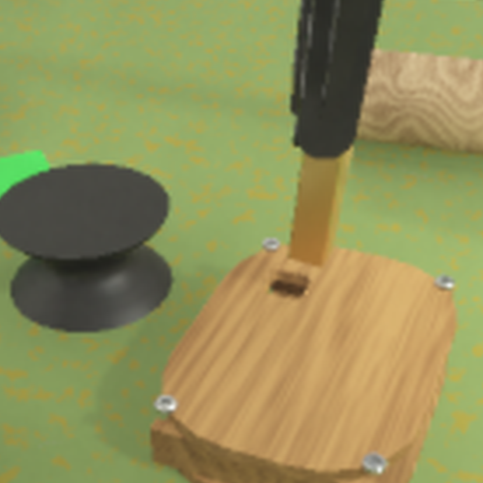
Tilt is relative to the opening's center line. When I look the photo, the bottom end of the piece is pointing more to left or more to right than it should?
left
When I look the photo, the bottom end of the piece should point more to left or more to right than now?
right
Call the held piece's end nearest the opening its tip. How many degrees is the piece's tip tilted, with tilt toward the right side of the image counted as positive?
-5°
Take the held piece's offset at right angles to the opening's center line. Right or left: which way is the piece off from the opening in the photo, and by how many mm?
Right, 4.7 mm
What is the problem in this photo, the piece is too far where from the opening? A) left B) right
B
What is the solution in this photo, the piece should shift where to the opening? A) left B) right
A
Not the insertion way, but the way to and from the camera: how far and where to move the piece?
3.9 mm farther from the camera
